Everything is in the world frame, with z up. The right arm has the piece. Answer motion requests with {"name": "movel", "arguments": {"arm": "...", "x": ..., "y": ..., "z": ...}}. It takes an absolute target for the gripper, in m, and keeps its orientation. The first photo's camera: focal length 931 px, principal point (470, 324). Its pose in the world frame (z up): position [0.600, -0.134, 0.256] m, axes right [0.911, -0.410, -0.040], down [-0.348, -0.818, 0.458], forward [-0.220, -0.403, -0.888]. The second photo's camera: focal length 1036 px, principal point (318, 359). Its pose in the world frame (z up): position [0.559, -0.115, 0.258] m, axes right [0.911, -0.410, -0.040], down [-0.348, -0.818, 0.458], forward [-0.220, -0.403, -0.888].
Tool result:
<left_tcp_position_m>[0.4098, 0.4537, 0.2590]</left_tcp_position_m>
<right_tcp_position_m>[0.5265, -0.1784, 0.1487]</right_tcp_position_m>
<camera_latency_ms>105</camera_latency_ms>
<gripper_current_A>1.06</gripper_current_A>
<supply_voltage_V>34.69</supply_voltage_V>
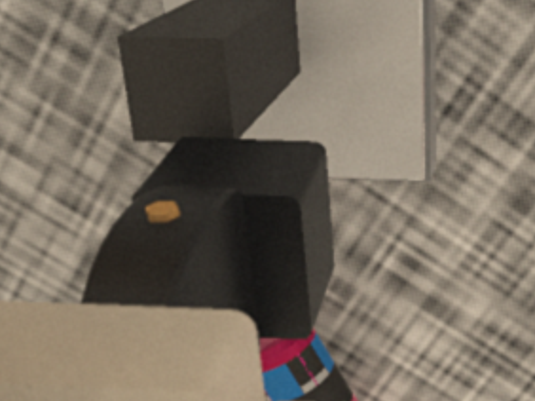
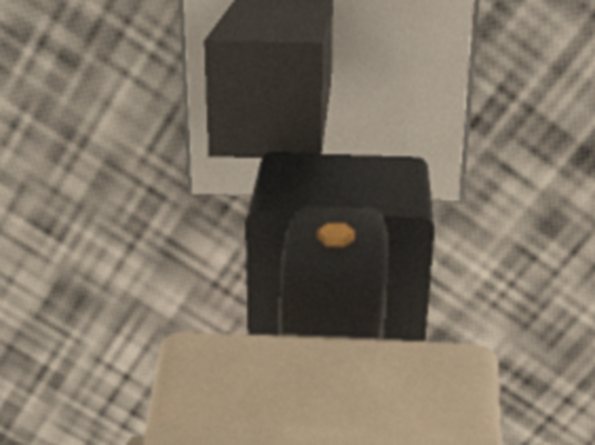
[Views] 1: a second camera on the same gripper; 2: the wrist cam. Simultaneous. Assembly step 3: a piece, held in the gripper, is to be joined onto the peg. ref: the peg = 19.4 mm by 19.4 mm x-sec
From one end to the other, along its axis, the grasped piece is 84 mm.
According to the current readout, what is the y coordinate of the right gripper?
-0.1784
